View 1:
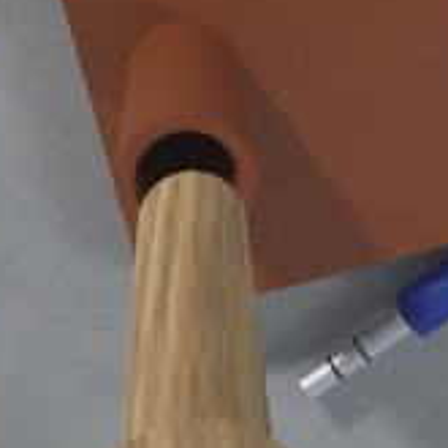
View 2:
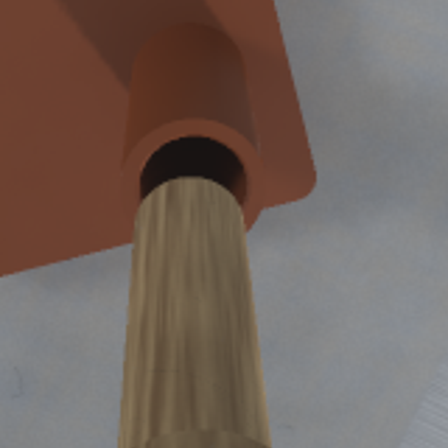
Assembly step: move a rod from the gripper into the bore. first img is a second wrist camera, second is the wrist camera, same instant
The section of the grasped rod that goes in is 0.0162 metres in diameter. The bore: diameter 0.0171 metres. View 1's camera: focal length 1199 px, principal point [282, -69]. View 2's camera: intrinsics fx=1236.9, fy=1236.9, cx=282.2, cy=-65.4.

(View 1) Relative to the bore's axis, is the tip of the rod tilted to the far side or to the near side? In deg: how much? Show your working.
Tip at [192, 219]
50 mm back along its center line: [196, 417]
If it were straight, that would be at [196, 417]
The difference has a component of 0.0 px to the near side
At about 8.06 px/mm, that's 0.0 / 8.06 = 0.0 mm
Its rear end leans asin(0.0 / 50) = 0° that way
Answer: 0°
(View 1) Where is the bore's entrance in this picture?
[186, 182]
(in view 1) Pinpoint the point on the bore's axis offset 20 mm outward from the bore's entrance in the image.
[187, 238]
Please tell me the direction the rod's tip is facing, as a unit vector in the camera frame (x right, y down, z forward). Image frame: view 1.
[-0.08, -0.21, 0.97]
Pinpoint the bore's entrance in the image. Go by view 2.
[193, 188]
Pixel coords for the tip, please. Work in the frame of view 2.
[189, 226]
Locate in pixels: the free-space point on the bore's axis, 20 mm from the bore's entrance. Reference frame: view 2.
[195, 245]
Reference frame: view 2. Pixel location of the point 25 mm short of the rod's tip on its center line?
[191, 311]
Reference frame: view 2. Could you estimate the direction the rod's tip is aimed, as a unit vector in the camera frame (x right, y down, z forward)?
[-0.08, -0.21, 0.97]
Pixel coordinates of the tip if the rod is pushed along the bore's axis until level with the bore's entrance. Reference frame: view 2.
[188, 188]
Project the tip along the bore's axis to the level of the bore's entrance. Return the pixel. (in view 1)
[191, 182]
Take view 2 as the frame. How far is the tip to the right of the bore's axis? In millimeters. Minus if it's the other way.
-0.8
